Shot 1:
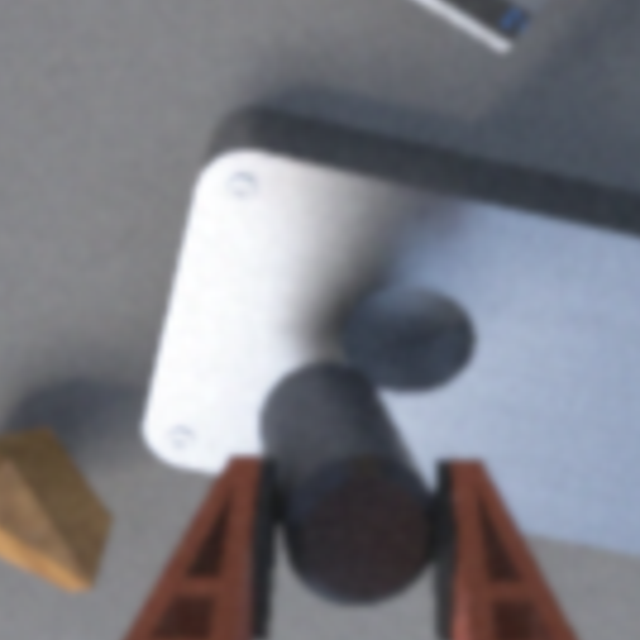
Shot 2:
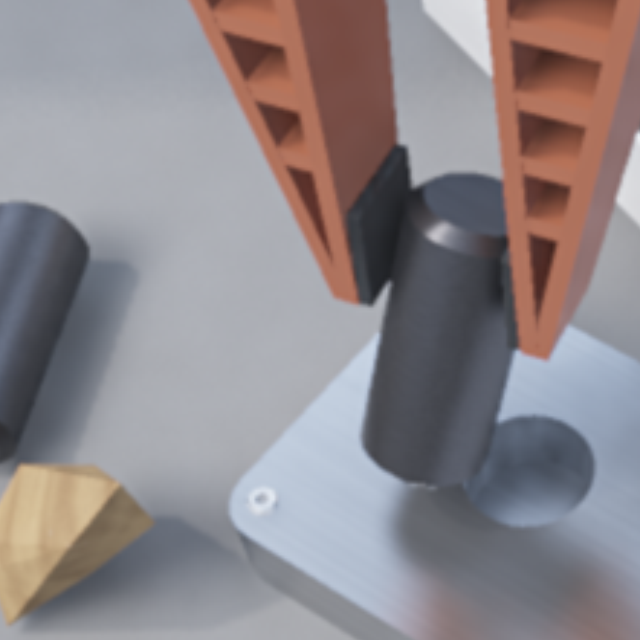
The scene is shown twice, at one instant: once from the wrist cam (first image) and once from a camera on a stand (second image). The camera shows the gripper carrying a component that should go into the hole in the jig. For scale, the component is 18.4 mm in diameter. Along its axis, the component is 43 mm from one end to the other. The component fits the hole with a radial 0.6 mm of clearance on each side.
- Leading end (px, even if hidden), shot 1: (320, 419)
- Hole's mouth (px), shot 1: (409, 341)
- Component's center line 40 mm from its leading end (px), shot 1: (361, 529)
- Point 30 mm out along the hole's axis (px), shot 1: (413, 482)
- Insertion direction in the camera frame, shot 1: [0.01, -0.50, 0.87]
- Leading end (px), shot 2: (422, 453)
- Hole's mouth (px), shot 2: (528, 469)
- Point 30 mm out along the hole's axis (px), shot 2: (511, 346)
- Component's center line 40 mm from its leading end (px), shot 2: (475, 220)
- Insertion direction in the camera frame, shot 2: [0.02, 0.56, 0.83]
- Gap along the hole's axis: 9 mm
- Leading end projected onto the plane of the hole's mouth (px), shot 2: (429, 486)
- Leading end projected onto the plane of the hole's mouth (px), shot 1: (322, 381)

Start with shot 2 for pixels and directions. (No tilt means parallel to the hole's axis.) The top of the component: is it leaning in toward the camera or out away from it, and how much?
Out away from the camera, 14 degrees

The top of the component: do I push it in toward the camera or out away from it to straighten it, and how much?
In toward the camera, 14 degrees

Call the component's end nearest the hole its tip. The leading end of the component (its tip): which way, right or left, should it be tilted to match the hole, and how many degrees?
Right, 19°
